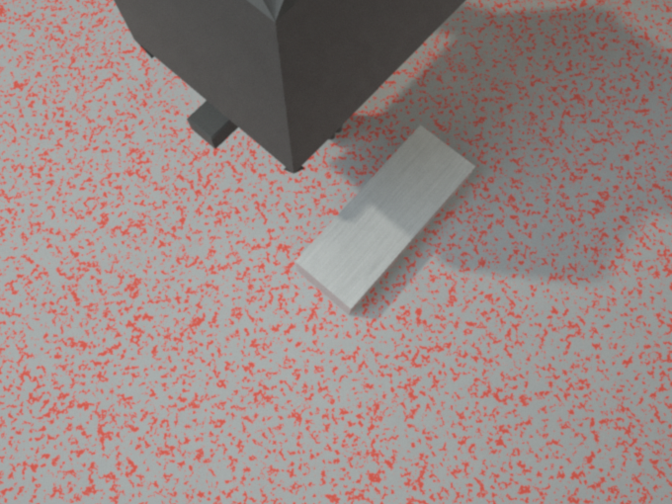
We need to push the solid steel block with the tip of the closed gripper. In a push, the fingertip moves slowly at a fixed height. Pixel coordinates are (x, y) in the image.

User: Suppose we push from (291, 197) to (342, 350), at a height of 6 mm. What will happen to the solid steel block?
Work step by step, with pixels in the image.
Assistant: In the image, it goes mostly down.
The center of mass is at (385, 219).
The push's line passes left of the center of mass.
Pushing down, left of the center of mass, turns it counterclockwise.
Answer: It slides, and turns counterclockwise by about 30° (seen from above).
